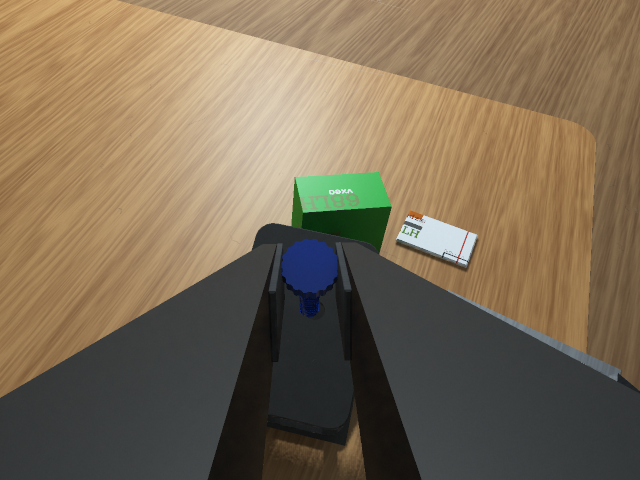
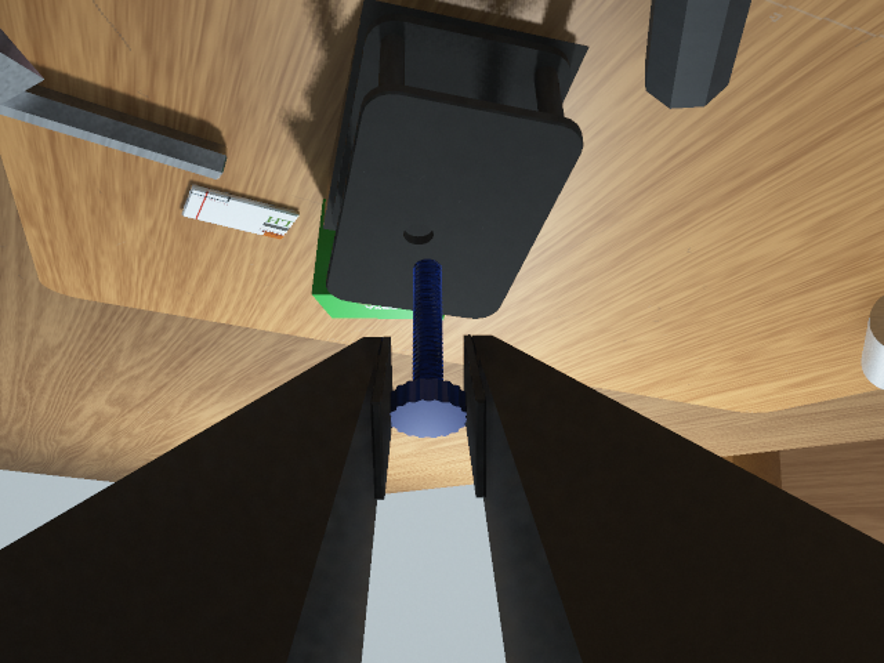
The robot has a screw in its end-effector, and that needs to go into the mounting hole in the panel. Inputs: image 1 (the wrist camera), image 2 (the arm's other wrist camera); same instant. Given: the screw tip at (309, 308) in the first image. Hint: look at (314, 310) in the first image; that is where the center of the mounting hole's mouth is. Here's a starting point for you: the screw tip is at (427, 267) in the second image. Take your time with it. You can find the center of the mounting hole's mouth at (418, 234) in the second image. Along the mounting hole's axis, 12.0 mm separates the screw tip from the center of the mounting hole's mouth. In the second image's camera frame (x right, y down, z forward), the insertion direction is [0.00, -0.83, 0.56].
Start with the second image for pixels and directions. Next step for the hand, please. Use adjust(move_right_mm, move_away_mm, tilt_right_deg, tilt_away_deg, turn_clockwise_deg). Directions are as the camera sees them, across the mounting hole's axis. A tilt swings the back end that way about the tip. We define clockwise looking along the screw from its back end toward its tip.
adjust(-1.9, 3.1, 0, 0, 0)
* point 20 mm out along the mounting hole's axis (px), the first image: (315, 290)
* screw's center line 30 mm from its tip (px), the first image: (309, 273)
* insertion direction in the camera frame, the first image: [0.00, 0.39, 0.92]
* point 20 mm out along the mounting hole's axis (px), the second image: (418, 307)
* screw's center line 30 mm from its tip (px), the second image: (428, 392)
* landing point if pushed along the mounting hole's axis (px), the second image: (427, 224)
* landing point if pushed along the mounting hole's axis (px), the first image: (309, 319)
